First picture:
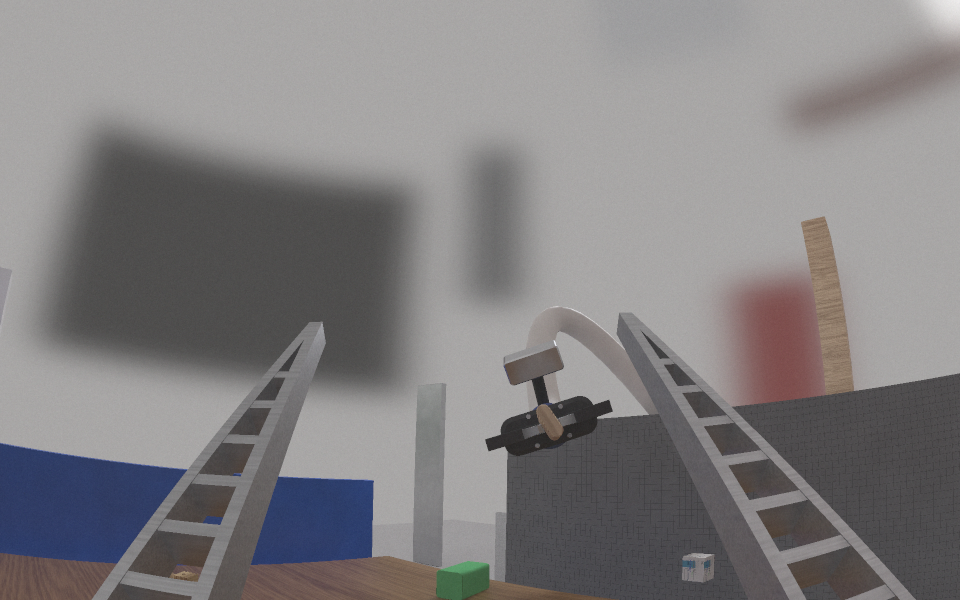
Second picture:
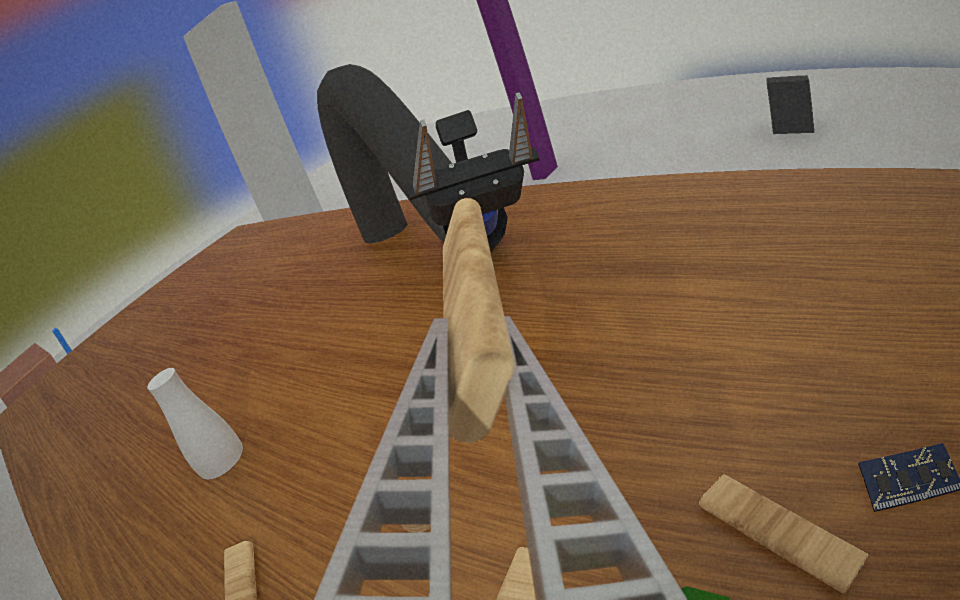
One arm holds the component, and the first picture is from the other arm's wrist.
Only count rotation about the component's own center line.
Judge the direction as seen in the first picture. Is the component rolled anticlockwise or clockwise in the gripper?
Anticlockwise
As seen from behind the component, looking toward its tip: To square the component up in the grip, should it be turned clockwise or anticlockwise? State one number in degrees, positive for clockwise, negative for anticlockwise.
-16.6
